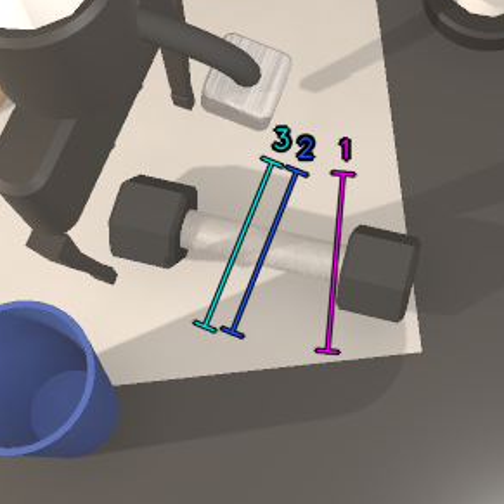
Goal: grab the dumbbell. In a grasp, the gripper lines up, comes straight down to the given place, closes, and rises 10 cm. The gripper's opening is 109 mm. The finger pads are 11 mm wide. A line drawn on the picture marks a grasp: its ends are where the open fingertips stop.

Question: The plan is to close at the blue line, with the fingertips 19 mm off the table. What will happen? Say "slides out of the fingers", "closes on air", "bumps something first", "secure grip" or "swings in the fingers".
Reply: secure grip
